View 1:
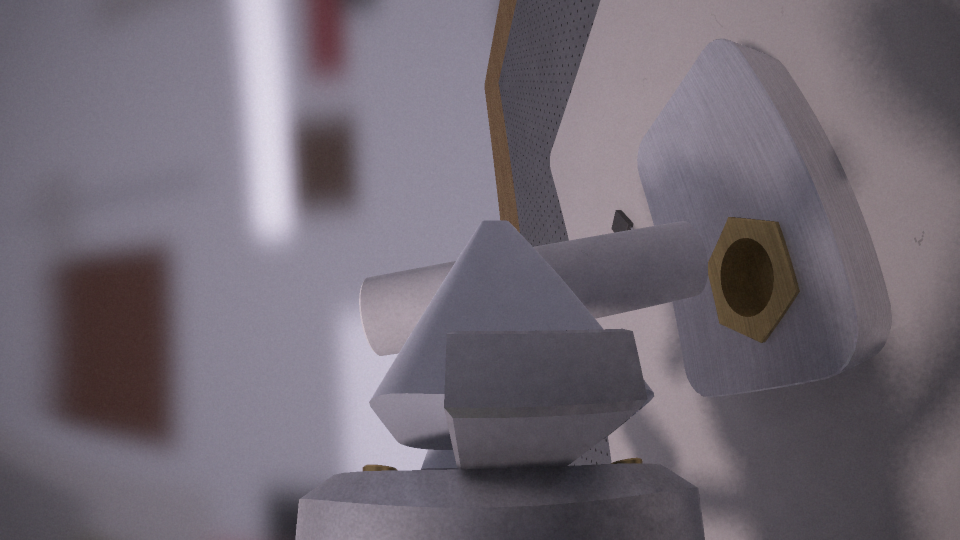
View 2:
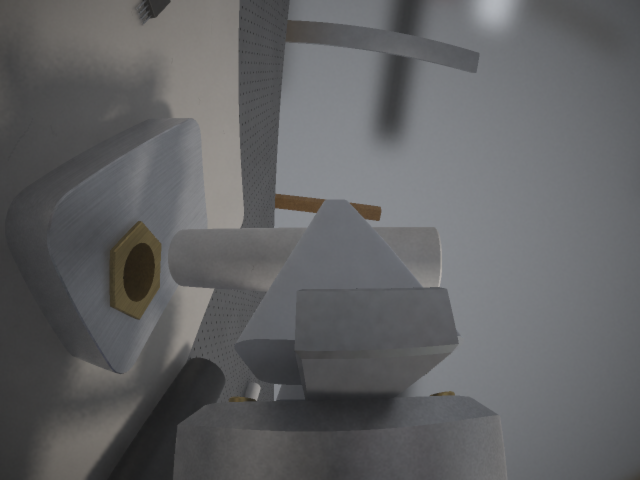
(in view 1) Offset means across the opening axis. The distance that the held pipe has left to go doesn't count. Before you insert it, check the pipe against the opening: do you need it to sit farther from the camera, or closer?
Closer

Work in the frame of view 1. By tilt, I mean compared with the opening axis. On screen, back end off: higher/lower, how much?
Lower, 7°

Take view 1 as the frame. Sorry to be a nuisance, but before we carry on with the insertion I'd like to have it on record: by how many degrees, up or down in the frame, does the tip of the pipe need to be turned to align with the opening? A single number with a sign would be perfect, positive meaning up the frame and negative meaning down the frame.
-7°

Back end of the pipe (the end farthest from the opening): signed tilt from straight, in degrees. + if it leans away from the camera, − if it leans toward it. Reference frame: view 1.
9°

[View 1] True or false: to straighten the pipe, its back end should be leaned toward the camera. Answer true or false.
true

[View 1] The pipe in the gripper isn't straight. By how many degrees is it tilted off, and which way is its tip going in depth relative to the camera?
9°, tip toward the camera

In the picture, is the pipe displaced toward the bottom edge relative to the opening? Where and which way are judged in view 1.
No
